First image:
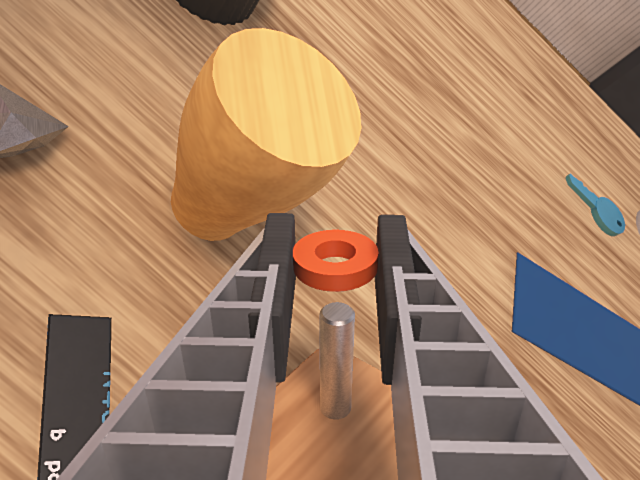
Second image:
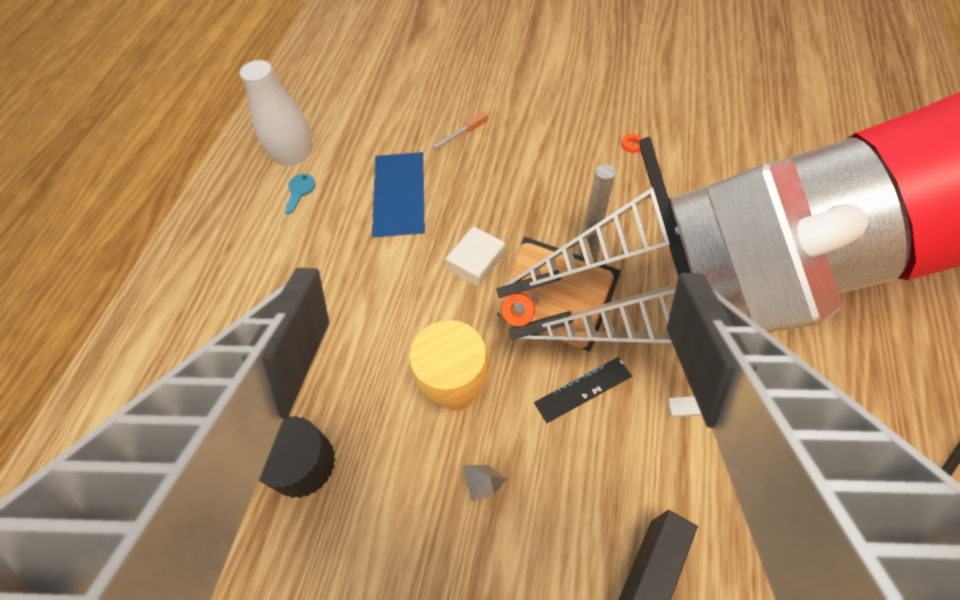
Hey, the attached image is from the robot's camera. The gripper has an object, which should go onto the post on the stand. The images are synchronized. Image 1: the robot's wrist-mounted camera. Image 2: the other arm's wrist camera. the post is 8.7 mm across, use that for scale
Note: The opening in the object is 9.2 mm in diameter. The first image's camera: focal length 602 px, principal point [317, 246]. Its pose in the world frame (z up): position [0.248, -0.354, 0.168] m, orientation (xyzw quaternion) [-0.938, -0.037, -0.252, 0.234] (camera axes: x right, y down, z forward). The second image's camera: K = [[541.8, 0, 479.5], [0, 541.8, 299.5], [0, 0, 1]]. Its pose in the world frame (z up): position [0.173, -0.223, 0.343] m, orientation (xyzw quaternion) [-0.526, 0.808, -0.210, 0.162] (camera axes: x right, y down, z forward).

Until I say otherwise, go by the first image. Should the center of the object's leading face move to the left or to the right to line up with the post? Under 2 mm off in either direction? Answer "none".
none
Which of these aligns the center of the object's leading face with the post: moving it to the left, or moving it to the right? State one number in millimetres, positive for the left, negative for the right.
-0.6
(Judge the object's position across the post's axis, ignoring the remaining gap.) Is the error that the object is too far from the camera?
No
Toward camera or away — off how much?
3.1 mm toward the camera.
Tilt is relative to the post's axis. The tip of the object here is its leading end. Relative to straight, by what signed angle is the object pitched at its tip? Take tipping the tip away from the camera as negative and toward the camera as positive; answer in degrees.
+2.7°
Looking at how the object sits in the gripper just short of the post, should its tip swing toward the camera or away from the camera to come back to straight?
Its tip should swing 2.7° away from the camera.
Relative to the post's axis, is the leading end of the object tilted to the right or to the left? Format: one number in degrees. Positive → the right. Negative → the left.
+0.9
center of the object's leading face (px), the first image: [335, 267]
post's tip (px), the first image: [337, 311]
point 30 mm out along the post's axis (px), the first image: [339, 205]
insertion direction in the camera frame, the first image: [0.00, 0.83, 0.57]
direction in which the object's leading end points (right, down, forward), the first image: [0.02, 0.85, 0.52]
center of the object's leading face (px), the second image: [519, 308]
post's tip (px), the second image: [520, 306]
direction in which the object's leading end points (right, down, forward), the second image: [0.34, -0.13, 0.93]
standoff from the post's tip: 15.6 mm
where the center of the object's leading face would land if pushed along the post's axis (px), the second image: [525, 305]
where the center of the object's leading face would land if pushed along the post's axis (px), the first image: [334, 320]
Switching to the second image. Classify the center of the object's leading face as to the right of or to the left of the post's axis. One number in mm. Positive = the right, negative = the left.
+3.2
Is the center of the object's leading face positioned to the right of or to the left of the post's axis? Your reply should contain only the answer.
right
